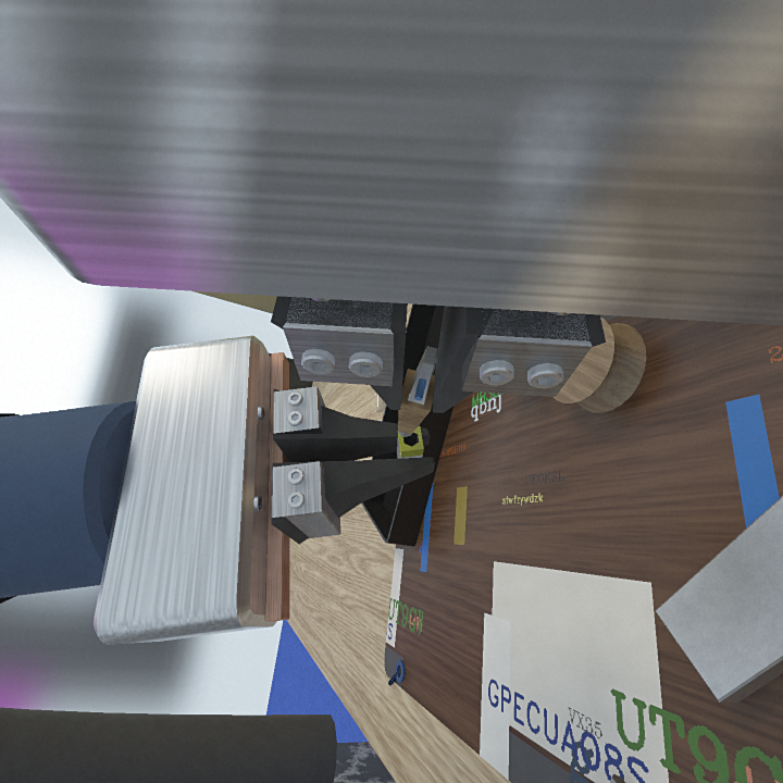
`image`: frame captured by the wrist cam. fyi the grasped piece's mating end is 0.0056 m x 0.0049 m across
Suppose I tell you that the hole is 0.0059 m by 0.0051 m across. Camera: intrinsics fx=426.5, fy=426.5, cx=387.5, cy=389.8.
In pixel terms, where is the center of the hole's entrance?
(410, 438)
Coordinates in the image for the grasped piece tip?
(404, 430)
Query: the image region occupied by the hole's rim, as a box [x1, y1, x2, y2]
[403, 431, 418, 445]
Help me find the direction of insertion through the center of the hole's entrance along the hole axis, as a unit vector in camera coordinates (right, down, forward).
[0.00, 0.49, 0.87]
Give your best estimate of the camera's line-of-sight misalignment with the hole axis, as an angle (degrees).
23.0
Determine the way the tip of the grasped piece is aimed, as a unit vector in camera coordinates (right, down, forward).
[-0.08, 0.42, 0.90]
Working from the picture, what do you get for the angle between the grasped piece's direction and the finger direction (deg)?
6.0
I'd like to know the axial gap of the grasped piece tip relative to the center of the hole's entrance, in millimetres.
4.0
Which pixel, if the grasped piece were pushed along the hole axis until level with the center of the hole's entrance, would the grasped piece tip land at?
(404, 434)
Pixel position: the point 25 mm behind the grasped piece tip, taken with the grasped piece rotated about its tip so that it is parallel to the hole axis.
(408, 397)
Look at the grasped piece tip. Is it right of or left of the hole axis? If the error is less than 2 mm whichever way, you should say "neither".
Left
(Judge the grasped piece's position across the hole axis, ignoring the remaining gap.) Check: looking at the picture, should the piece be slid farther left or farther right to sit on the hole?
Farther right
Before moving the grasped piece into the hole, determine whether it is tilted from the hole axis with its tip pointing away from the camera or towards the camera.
Away
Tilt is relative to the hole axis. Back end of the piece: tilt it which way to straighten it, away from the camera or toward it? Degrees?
Away from the camera, 3.5°
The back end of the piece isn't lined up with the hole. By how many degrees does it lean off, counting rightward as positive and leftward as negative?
+4.9°
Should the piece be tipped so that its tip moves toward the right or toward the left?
Its tip should move toward the right.
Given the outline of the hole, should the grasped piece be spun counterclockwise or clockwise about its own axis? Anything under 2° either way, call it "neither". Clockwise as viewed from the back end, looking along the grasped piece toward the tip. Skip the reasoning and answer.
Counterclockwise
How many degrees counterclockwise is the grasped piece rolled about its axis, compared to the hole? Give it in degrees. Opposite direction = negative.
-20.9
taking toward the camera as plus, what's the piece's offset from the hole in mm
-1.2 mm
